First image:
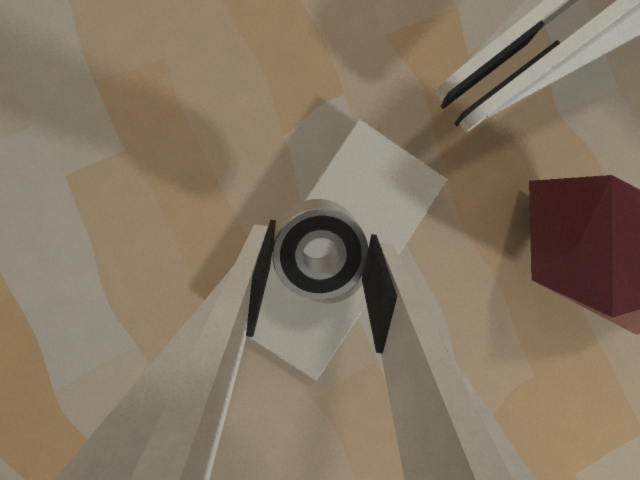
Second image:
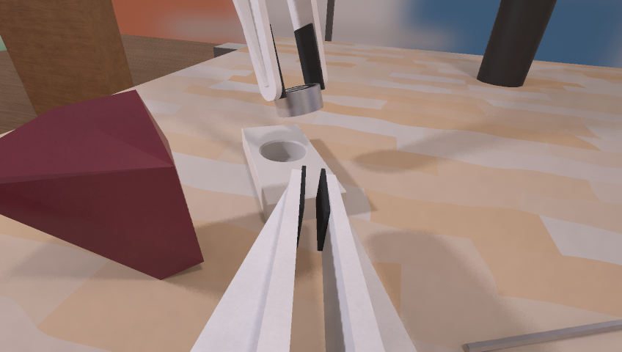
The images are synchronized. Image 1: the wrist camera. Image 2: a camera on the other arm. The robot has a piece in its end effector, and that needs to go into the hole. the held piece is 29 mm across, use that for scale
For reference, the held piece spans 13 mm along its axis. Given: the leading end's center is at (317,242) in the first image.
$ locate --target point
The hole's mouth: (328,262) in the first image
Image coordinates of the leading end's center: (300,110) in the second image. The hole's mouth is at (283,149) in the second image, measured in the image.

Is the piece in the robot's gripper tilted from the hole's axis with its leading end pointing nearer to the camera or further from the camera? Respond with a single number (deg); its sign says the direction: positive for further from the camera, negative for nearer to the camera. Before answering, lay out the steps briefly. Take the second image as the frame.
If it were straight, the piece would be seen about 70° from end-on
It's seen about 80° from end-on
Its tail end leans 80 - 70 = 10° further from the camera, so its leading end points nearer to the camera
Final answer: -10

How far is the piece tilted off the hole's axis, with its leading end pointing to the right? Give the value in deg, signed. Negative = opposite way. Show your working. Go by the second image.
Leading end at (300,110)
10 mm back along its center line: (297,94)
If it were straight, that would be at (301,94)
The difference has a component of 4.0 px to the left
At about 1.68 px/mm, that's 4.0 / 1.68 = 2.4 mm
Its tail end leans asin(2.4 / 10) = 14° that way, so its leading end points to the right
Final answer: +14
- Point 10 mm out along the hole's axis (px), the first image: (330,264)
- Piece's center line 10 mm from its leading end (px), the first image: (320,252)
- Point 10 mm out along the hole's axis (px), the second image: (283,136)
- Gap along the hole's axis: 27.5 mm
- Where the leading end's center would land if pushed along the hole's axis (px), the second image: (299,150)
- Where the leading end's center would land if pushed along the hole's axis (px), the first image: (312,241)

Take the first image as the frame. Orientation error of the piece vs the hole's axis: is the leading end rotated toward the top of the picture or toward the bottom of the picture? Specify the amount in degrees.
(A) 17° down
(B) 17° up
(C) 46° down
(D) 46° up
B

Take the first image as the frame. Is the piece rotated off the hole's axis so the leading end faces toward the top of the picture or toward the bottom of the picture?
Up
